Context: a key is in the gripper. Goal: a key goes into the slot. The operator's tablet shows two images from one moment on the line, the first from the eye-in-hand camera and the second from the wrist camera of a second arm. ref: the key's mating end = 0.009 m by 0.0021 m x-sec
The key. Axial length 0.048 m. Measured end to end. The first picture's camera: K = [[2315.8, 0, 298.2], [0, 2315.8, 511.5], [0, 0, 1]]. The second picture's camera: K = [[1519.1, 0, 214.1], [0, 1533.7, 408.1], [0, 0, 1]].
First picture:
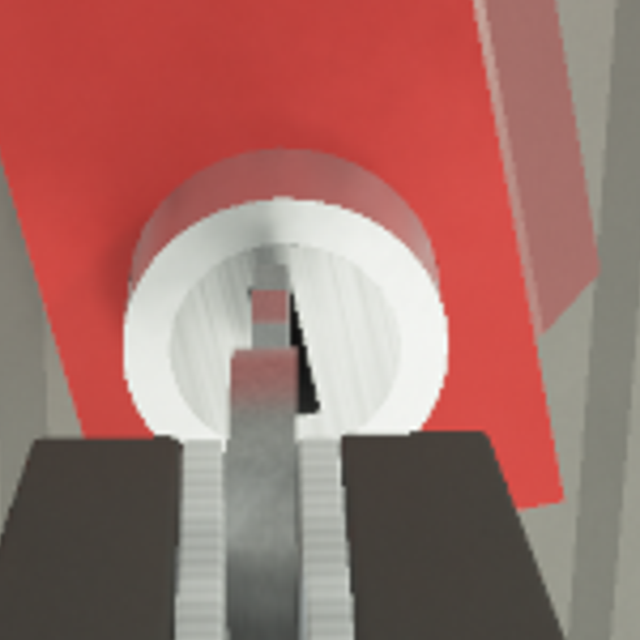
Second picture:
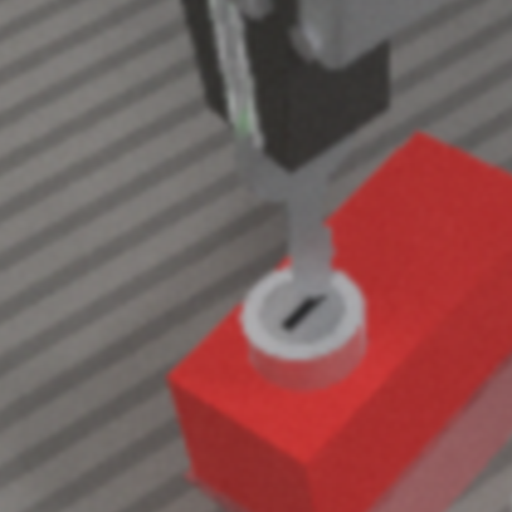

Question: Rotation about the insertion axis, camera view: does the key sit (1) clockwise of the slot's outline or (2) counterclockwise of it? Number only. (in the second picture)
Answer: 1
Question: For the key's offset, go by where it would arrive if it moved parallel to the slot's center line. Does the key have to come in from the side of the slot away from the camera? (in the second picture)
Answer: Yes
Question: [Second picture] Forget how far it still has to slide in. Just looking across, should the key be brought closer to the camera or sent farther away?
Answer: closer
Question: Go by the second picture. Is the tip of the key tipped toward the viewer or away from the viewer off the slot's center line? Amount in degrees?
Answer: 1.2° toward
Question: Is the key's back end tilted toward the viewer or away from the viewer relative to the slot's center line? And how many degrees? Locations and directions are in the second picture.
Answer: 1.2° away
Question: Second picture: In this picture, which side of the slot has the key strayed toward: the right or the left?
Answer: It has strayed toward the right.
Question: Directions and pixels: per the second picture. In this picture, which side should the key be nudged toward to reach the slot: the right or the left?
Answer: It should be nudged toward the left.
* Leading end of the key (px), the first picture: [272, 293]
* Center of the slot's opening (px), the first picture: [285, 351]
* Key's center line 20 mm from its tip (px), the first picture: [269, 435]
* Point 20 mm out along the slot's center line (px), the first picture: [289, 503]
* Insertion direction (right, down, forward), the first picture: [-0.02, -0.49, 0.87]
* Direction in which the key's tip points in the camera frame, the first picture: [0.00, -0.48, 0.88]
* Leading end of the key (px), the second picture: [319, 290]
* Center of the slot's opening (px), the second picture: [302, 311]
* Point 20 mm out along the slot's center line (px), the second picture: [289, 230]
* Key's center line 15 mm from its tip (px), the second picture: [311, 228]
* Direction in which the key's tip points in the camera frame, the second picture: [0.14, 0.62, 0.78]
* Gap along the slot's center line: 1 mm
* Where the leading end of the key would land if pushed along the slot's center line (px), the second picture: [320, 294]
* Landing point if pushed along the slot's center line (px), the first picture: [272, 285]
